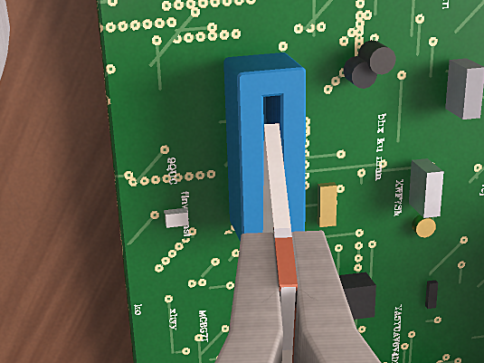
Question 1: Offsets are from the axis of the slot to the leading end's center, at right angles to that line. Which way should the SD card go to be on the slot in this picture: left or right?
right

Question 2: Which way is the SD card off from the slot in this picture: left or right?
left

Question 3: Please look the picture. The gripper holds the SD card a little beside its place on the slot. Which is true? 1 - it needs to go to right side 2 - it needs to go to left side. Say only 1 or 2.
1

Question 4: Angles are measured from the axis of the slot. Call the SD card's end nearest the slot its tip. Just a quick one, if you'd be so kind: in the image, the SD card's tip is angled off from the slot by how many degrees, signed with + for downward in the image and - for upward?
-20°

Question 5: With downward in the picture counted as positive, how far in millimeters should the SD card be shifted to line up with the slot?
+6 mm

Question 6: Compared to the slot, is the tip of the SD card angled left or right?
Right.
